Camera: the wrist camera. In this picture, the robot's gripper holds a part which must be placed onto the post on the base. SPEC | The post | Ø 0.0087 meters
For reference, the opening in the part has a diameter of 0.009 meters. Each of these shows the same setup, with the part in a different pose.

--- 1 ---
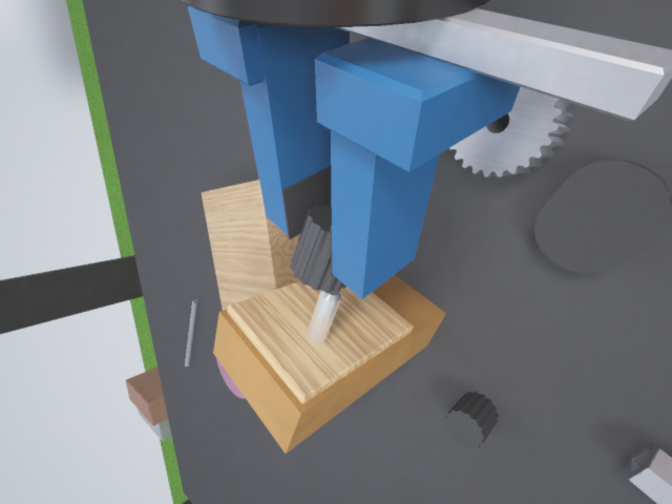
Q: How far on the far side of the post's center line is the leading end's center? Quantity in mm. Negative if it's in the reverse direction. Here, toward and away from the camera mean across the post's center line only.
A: -8

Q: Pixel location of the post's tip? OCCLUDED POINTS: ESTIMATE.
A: (332, 291)

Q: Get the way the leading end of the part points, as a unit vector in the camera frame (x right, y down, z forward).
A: [-0.33, 0.81, 0.49]

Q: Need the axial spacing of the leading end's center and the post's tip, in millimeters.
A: 12

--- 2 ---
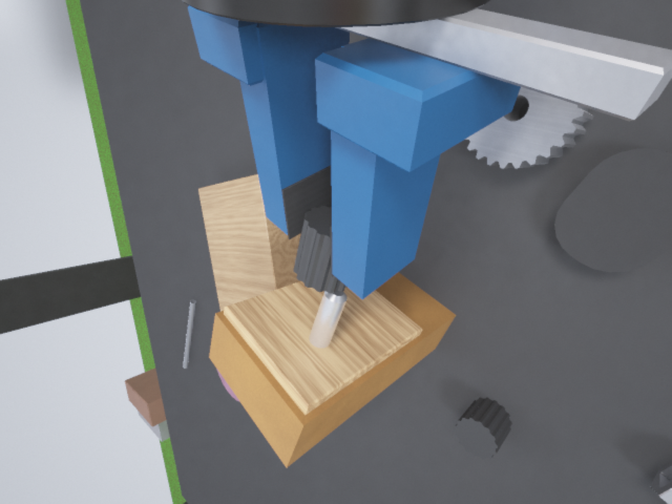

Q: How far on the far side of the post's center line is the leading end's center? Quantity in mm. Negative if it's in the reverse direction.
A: 1

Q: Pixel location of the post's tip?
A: (337, 291)

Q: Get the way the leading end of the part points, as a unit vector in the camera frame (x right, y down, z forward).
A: [-0.23, 0.80, 0.55]

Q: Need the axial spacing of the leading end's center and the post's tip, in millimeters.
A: 5

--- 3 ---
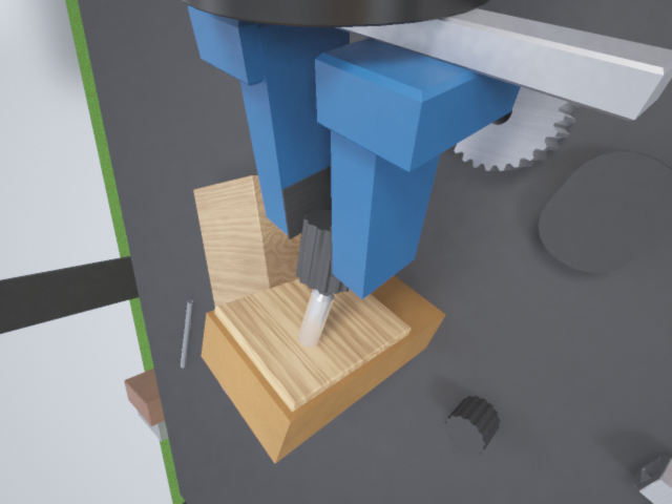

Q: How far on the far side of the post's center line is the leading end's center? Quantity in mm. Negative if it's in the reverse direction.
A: -3

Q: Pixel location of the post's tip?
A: (324, 291)

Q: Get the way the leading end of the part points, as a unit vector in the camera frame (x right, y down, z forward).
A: [-0.17, 0.89, 0.43]

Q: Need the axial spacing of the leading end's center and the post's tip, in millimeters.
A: 8

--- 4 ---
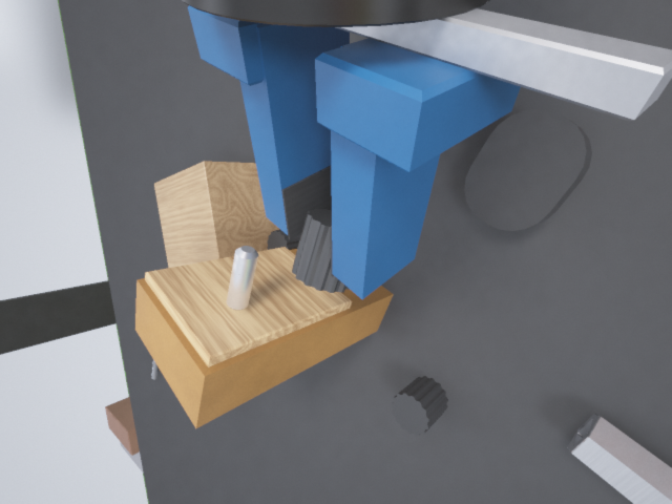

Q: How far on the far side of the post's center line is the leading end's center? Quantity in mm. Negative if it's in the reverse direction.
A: -12

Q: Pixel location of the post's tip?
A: (247, 249)

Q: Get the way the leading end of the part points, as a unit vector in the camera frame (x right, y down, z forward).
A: [-0.28, 0.89, 0.36]

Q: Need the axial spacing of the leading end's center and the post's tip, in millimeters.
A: 3

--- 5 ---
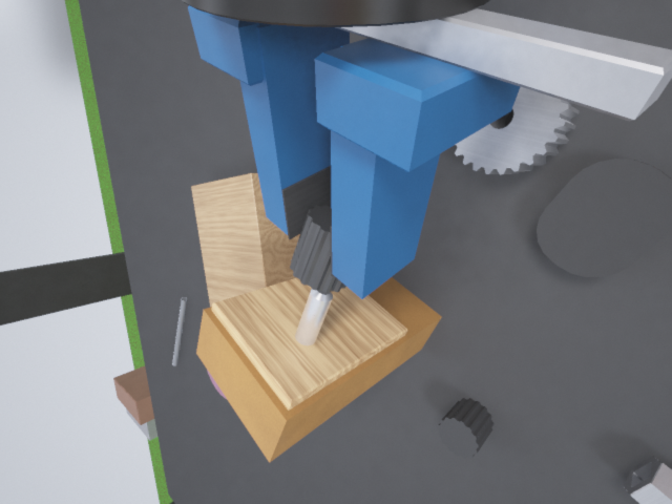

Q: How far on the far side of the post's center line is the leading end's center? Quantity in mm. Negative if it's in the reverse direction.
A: -1

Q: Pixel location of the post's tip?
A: (323, 290)

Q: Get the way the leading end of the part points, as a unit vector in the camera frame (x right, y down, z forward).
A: [-0.34, 0.81, 0.49]

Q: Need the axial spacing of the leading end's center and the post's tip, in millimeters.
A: 8

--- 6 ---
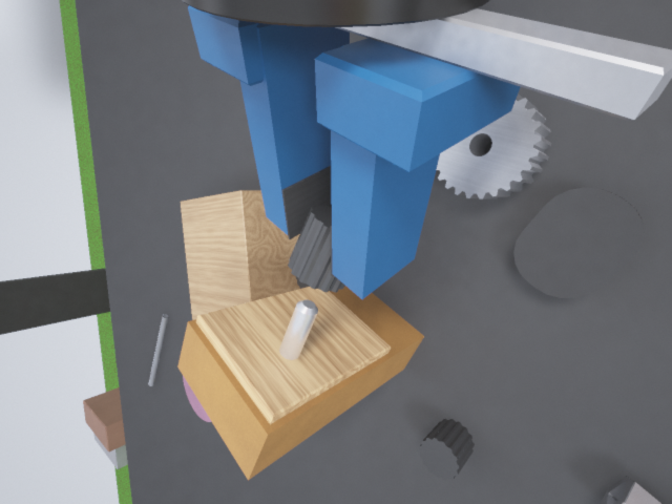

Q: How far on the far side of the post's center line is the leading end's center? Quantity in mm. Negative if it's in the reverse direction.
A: -2

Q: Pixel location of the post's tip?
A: (309, 304)

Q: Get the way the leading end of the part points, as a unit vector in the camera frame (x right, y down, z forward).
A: [-0.40, 0.82, 0.41]

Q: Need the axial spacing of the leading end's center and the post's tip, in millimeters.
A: 15
